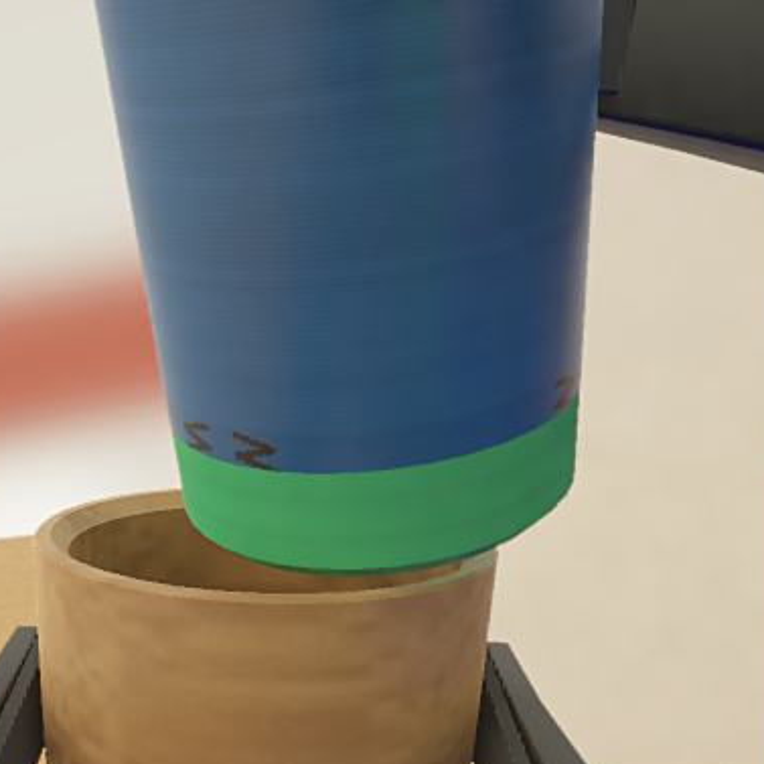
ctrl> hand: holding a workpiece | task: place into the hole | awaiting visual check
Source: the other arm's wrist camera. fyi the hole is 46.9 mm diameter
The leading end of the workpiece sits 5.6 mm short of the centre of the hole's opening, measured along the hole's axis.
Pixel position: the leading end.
(375, 490)
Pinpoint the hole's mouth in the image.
(265, 531)
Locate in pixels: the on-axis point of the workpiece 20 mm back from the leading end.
(364, 313)
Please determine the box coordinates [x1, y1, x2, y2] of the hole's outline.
[67, 491, 463, 587]
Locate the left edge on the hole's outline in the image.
(72, 523)
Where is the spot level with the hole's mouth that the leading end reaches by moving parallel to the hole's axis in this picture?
(372, 537)
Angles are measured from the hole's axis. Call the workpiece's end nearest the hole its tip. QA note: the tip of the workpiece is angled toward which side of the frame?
Right
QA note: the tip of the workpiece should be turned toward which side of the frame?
Left
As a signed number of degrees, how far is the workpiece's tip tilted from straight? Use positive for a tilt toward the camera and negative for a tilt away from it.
-13.6°
